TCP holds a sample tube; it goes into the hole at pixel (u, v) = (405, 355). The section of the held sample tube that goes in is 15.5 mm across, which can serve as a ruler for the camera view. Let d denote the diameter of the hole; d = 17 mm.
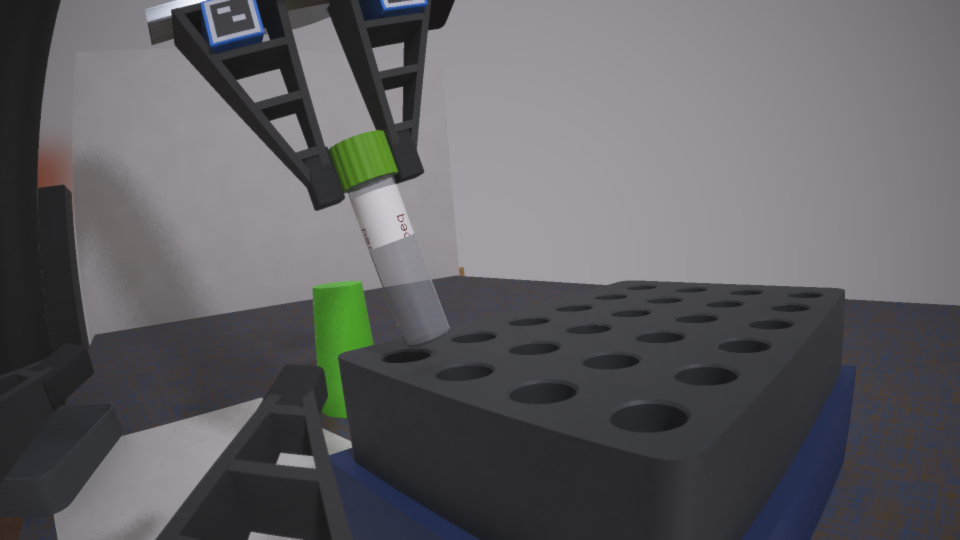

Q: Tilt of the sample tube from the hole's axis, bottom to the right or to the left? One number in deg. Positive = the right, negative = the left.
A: 15
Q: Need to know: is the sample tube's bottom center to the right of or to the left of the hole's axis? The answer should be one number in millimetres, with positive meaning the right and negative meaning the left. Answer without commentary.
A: 8.1
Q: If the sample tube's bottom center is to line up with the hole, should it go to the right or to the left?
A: Left
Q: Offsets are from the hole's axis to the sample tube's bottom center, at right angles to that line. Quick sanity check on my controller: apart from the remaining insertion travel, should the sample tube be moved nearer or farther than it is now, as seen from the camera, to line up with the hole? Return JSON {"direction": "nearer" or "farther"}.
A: {"direction": "farther"}
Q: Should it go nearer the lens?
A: No
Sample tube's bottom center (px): (428, 338)
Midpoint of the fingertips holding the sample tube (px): (370, 191)
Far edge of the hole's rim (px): (405, 349)
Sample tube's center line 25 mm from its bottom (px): (400, 266)
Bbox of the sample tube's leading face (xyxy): [408, 330, 448, 347]
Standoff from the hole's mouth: 7.2 mm
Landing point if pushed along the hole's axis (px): (430, 359)
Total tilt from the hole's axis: 15°
